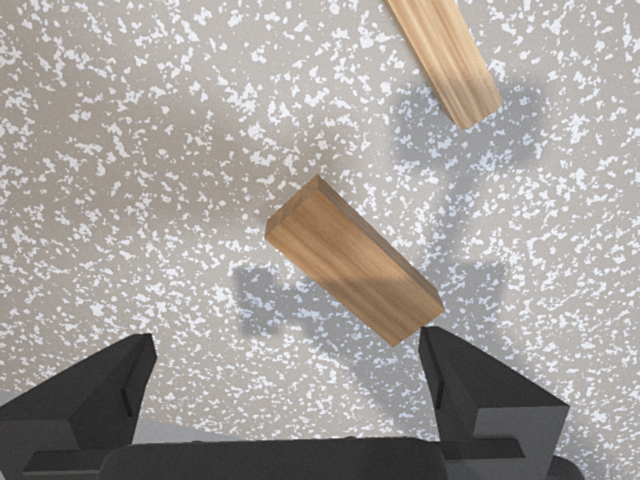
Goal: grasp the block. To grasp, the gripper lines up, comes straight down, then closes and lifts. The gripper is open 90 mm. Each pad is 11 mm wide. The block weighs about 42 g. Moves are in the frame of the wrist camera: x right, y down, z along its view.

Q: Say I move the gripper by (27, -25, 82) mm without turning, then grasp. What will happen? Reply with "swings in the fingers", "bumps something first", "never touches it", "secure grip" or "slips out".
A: secure grip
